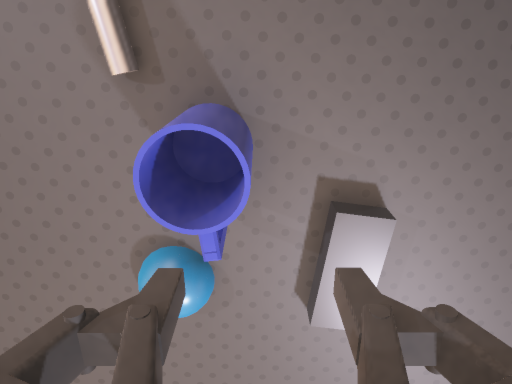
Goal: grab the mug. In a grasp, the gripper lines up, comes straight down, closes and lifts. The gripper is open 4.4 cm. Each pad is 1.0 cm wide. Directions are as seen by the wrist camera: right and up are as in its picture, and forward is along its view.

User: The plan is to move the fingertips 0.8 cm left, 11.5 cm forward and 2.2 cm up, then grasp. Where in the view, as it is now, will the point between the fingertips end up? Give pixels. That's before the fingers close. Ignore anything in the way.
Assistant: (244, 199)

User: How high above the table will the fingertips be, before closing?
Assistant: 8.2 cm

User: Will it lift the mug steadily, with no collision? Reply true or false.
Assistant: true

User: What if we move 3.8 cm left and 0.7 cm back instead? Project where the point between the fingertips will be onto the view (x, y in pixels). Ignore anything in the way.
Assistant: (123, 287)

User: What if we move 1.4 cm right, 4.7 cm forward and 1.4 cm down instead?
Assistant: (291, 286)

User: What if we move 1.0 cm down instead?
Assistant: (259, 316)

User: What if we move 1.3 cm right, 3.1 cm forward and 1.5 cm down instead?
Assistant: (292, 299)
